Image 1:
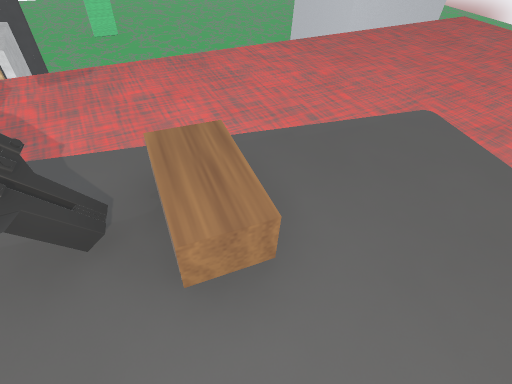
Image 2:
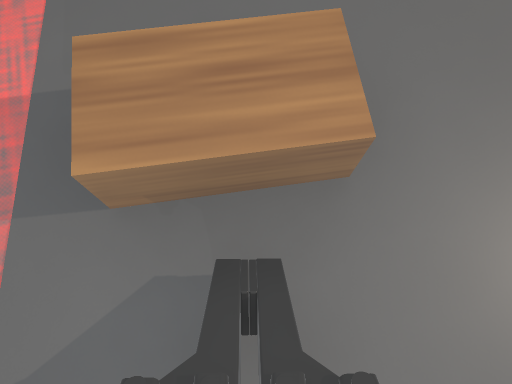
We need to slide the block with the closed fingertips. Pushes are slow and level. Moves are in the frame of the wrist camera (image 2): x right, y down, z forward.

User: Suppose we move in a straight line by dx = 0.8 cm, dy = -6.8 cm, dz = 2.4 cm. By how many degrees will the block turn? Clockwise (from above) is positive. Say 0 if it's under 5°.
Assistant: -30
